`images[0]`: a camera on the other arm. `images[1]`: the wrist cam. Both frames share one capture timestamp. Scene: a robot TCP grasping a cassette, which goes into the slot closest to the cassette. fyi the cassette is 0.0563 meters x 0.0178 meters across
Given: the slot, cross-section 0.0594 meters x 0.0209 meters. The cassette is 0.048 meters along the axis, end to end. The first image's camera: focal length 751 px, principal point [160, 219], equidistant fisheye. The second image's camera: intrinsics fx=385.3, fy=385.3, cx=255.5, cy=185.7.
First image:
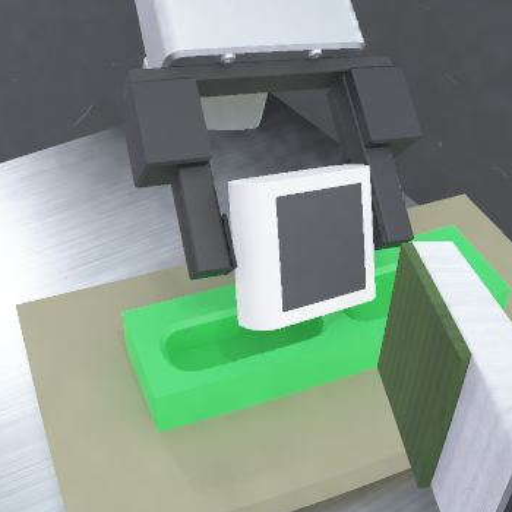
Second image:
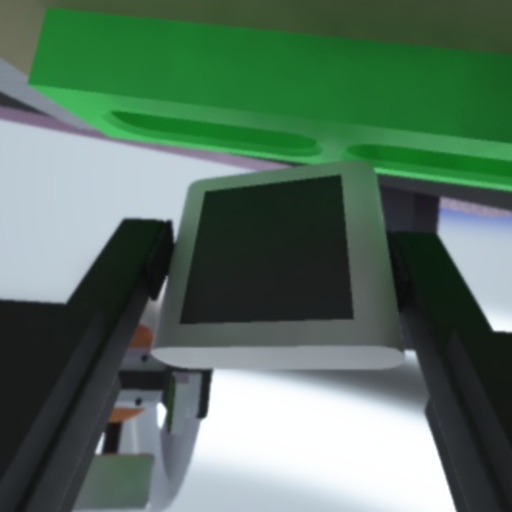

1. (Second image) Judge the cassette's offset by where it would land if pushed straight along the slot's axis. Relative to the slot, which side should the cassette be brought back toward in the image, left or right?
Left
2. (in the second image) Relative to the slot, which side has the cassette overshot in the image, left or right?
Right
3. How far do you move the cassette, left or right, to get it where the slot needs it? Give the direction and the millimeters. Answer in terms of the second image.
21.5 mm left
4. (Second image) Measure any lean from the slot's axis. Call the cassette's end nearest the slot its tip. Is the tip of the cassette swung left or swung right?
It's swung left.
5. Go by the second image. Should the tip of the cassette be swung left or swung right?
It should be swung right.
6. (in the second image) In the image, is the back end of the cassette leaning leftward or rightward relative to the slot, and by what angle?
Rightward, 2°
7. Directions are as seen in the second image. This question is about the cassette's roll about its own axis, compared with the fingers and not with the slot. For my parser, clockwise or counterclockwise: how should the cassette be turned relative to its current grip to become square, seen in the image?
clockwise
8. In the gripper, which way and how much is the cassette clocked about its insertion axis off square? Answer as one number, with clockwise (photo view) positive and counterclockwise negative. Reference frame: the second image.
-15°
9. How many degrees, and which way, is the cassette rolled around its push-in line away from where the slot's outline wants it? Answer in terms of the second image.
15° counterclockwise.
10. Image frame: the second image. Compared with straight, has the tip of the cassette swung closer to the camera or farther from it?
farther
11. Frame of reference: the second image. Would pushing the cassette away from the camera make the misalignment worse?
Yes
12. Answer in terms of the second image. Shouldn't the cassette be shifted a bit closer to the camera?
Yes
